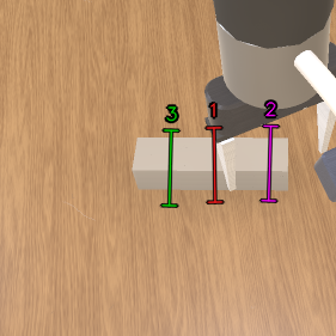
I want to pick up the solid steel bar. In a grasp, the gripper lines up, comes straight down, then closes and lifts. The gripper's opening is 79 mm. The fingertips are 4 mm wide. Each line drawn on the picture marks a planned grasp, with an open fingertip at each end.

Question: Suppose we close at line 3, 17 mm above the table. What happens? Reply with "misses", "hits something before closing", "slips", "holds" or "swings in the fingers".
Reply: swings in the fingers
